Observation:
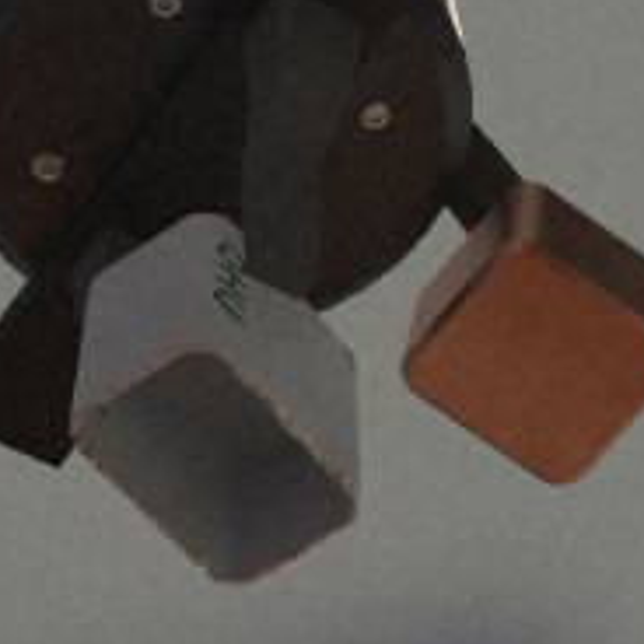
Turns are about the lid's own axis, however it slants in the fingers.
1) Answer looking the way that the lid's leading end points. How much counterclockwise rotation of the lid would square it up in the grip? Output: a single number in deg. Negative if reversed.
-19.9
